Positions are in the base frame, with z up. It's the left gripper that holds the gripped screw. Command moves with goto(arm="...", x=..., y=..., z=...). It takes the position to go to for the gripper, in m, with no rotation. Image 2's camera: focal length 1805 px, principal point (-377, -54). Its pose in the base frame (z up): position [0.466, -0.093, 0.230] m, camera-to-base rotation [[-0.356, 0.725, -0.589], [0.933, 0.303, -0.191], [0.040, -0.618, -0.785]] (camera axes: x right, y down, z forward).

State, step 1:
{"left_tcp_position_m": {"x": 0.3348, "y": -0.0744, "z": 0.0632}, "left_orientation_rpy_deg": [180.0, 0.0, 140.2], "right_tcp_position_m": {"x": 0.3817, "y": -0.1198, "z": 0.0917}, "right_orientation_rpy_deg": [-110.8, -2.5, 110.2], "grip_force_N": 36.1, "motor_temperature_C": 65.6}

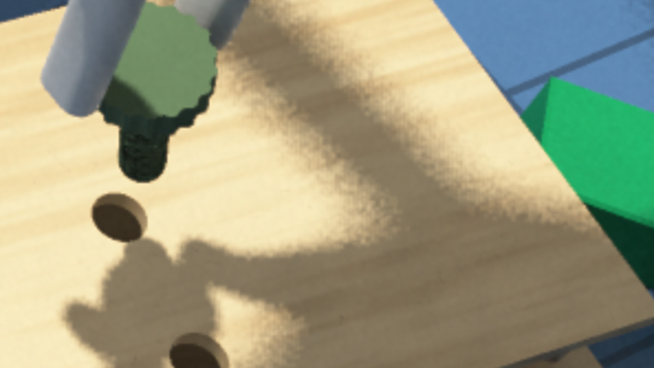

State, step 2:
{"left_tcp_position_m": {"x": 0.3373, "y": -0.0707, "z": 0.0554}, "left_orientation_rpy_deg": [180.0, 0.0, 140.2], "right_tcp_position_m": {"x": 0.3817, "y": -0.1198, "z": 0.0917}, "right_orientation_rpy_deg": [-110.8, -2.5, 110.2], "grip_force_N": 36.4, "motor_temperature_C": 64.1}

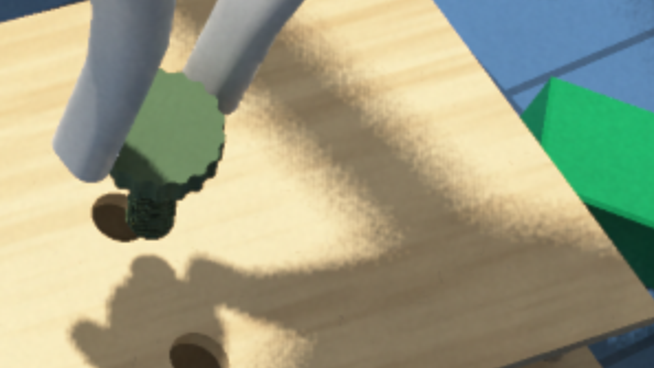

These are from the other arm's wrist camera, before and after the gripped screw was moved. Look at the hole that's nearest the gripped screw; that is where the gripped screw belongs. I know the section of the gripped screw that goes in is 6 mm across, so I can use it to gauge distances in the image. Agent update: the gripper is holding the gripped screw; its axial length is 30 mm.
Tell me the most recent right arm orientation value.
[-110.8, -2.5, 110.2]
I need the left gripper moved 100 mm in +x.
goto(arm="left", x=0.4373, y=-0.0707, z=0.0554)
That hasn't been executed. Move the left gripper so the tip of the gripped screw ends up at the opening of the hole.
goto(arm="left", x=0.3309, y=-0.0730, z=0.0440)
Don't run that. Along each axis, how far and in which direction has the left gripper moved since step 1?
{"x": 0.0025, "y": 0.0037, "z": -0.0078}
